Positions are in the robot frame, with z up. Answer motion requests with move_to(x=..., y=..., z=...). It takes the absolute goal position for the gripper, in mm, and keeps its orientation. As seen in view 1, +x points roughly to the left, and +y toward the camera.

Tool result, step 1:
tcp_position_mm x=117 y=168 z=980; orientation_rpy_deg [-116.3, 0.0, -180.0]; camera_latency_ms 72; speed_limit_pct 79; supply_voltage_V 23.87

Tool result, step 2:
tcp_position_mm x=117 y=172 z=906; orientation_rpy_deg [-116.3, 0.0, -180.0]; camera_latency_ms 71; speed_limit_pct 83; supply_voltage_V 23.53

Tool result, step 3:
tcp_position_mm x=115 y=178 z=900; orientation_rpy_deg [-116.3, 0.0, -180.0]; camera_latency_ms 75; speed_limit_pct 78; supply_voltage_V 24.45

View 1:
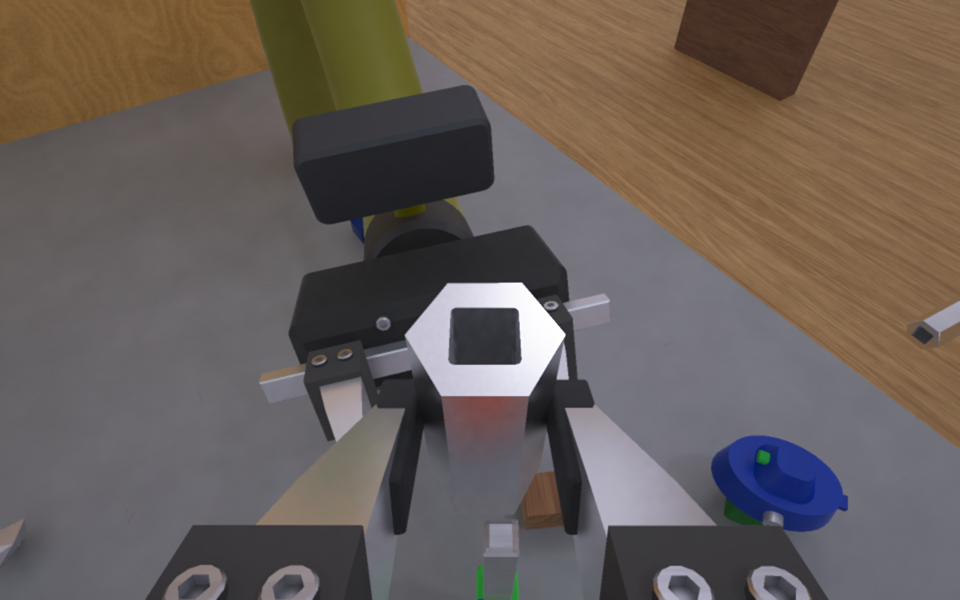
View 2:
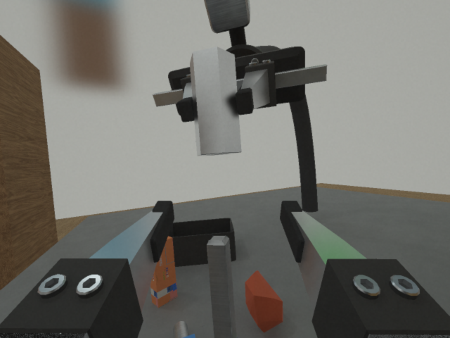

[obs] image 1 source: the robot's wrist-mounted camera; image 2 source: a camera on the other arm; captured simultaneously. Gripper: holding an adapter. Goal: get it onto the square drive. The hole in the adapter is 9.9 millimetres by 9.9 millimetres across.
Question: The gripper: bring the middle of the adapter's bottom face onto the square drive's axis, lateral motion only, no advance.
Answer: move_to(x=111, y=179, z=900)
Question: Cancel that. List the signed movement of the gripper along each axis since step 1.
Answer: x=-2 y=10 z=-80
